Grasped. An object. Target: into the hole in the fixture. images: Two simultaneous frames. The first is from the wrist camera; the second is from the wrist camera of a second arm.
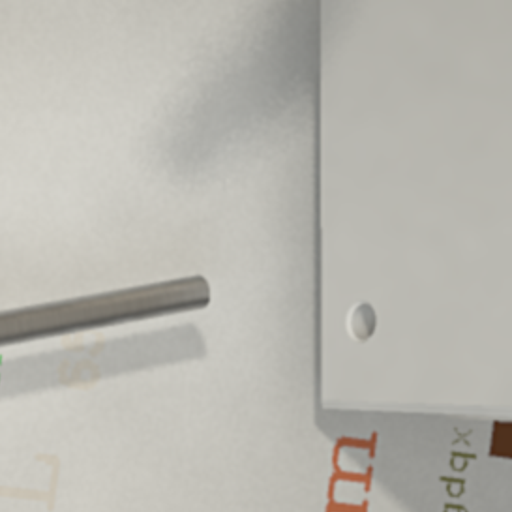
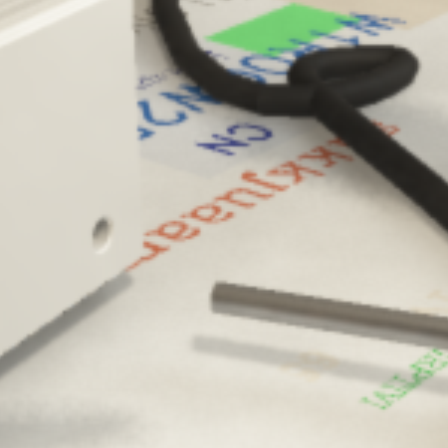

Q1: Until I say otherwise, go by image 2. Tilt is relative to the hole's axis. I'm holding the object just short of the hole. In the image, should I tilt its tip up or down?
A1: Up
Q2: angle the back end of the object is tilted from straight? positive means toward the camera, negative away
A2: -8°
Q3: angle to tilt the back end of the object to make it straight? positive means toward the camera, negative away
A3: +8°
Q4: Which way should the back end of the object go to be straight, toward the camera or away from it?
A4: Toward the camera, by 8°.
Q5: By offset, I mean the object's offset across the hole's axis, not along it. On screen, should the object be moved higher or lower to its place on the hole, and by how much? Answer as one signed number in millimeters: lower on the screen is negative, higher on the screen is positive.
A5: +4.6 mm
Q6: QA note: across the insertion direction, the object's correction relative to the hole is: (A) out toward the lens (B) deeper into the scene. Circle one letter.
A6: B
